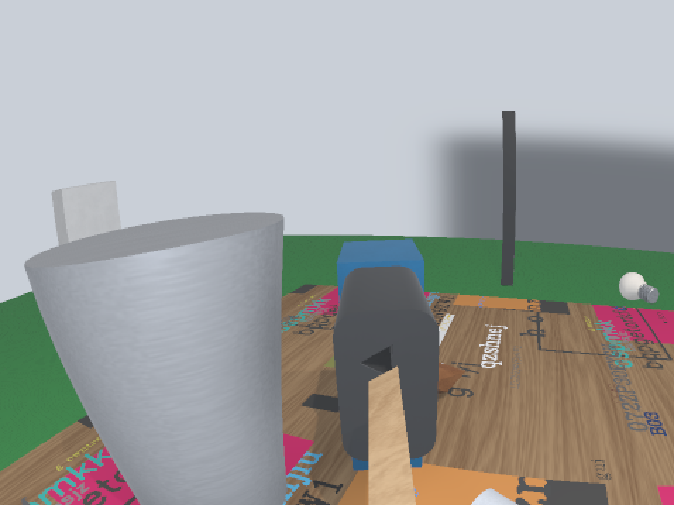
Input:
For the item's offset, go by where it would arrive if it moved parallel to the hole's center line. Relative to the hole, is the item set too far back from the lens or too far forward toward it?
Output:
Too far forward toward the lens, 0.8 mm.
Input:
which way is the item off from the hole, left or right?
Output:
right
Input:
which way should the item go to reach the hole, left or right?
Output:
left
